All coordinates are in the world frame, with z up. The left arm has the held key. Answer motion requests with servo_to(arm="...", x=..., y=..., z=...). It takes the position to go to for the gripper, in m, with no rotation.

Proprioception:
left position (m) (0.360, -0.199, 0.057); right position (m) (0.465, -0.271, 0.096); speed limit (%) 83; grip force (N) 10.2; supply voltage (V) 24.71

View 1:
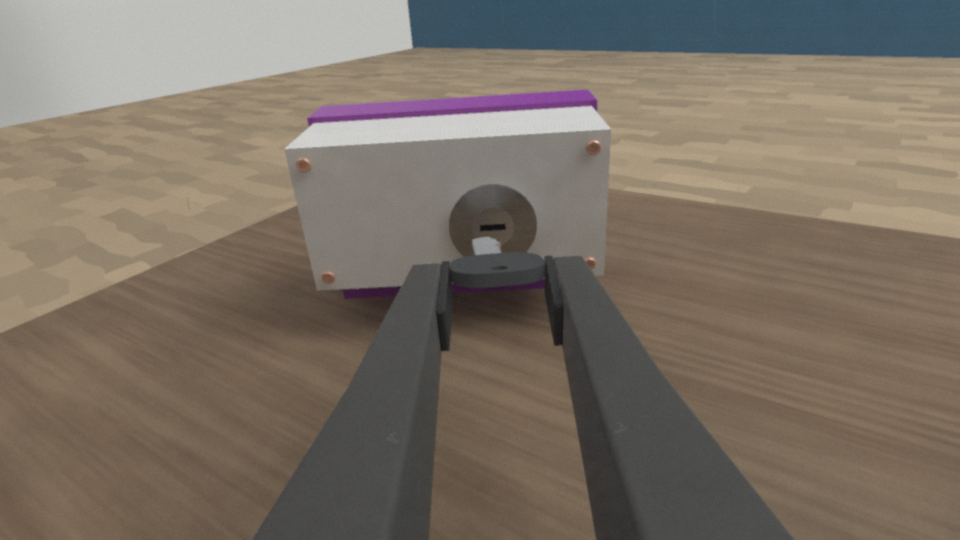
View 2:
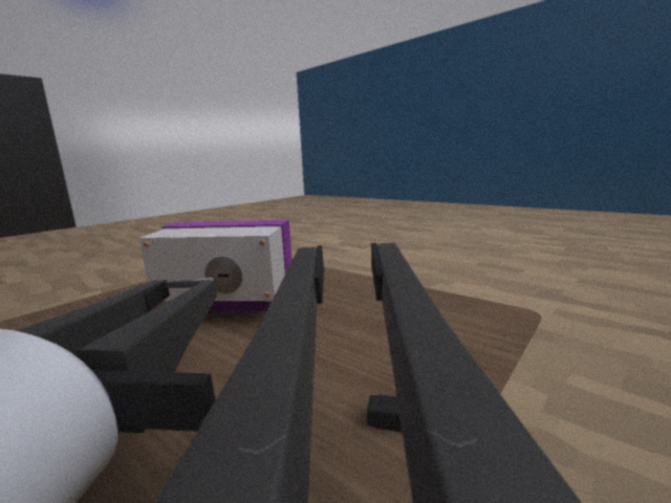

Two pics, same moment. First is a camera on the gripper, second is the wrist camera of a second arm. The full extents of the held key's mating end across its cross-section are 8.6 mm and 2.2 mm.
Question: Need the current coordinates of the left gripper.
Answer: (0.360, -0.199, 0.057)
